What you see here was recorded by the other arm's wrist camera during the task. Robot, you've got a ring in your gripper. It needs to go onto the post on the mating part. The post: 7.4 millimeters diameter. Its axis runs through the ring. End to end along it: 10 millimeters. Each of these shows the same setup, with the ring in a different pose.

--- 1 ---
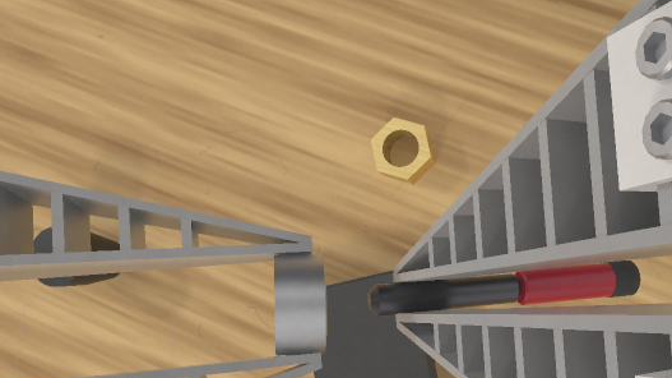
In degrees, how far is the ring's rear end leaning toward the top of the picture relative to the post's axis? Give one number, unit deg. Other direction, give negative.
3
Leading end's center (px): (323, 303)

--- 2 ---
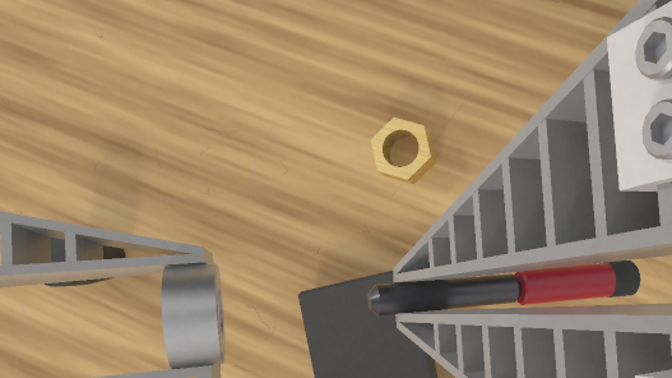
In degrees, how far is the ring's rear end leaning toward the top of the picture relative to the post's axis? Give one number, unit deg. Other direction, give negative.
0
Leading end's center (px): (221, 313)

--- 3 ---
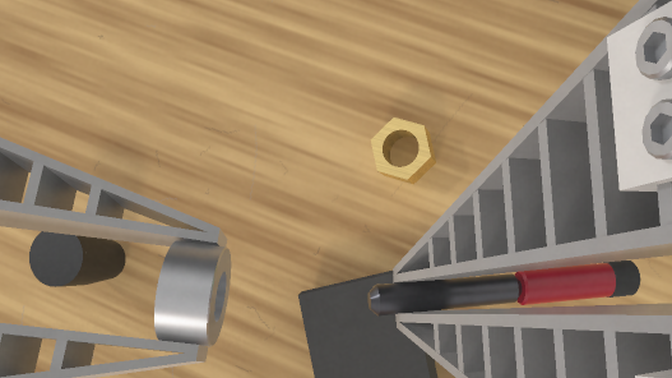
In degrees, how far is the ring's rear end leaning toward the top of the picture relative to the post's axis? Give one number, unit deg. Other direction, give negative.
12
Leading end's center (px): (220, 296)

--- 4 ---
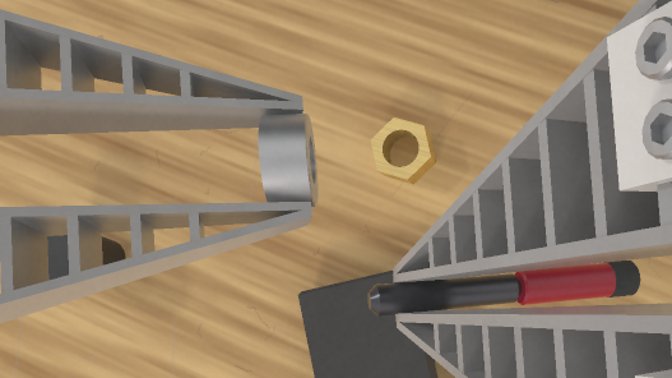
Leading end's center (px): (312, 160)

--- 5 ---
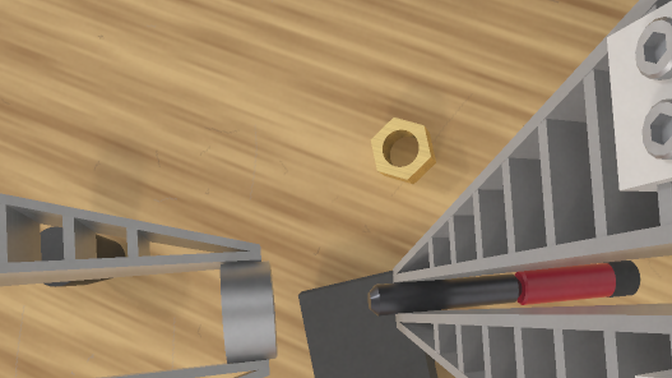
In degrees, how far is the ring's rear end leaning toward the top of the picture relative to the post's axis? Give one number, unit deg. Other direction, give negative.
0
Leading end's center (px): (273, 309)

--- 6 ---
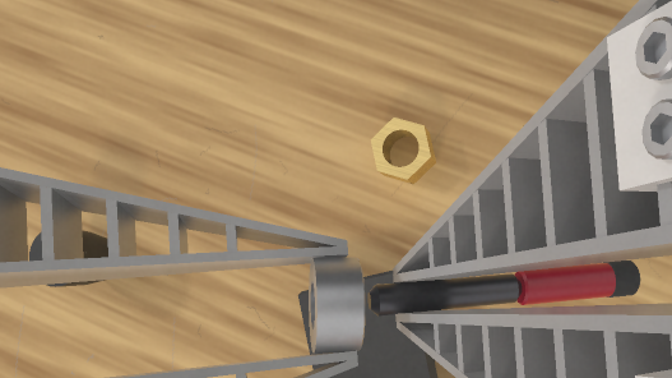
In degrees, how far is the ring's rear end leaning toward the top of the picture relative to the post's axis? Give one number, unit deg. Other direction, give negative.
4
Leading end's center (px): (357, 304)

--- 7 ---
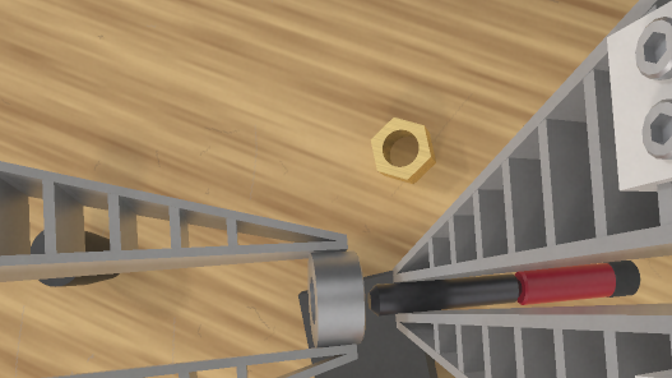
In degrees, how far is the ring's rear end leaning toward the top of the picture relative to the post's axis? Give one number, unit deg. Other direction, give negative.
1
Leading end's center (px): (357, 297)

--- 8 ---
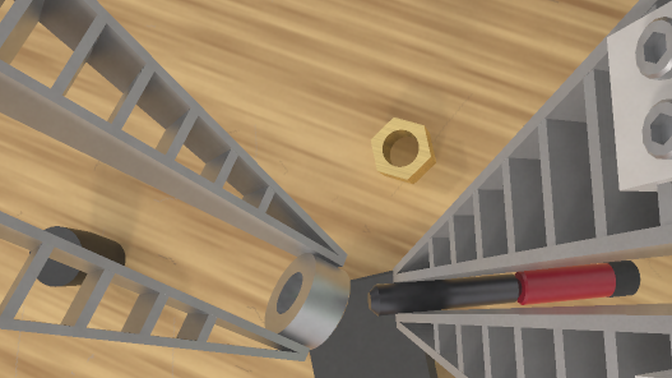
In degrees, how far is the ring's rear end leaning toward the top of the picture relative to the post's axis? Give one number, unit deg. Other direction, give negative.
28
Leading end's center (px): (324, 309)
